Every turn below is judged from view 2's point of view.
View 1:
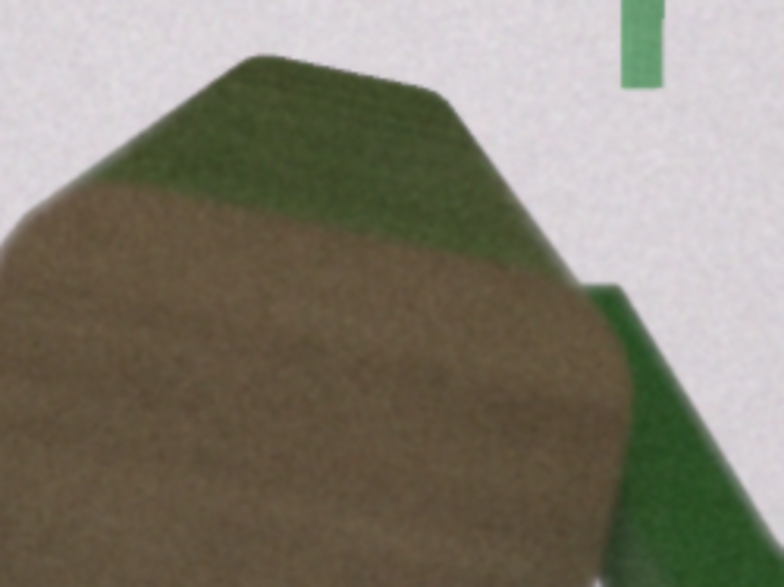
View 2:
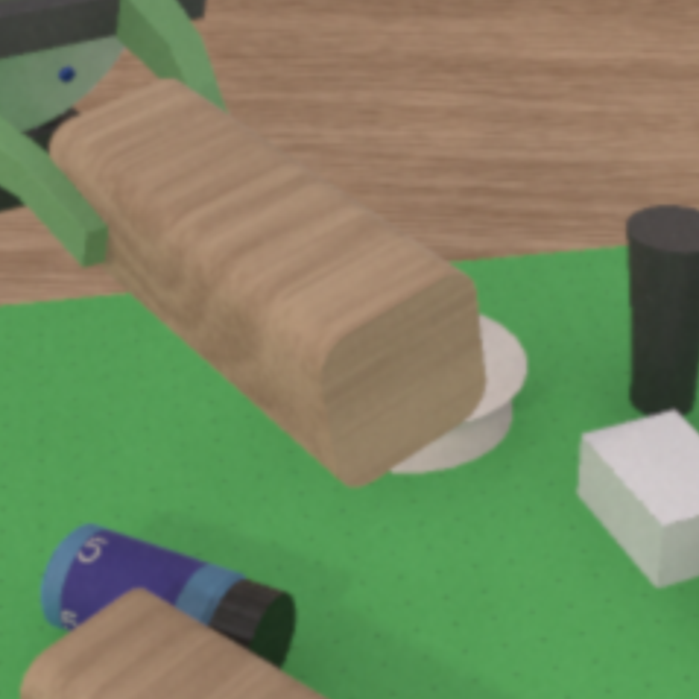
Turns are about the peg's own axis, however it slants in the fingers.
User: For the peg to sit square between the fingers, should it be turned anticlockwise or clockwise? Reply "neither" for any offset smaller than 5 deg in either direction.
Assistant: Clockwise
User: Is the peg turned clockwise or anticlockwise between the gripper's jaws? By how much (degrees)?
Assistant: Anticlockwise, 12 deg
